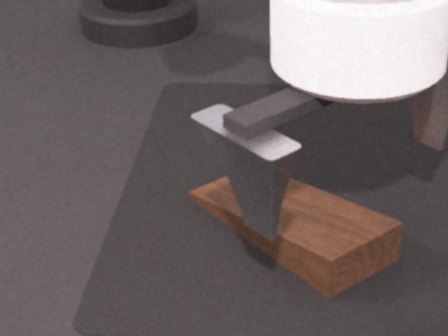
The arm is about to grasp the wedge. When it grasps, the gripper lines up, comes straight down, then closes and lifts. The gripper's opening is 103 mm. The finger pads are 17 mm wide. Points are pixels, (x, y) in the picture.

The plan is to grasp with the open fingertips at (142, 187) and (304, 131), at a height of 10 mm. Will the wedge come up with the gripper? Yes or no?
No
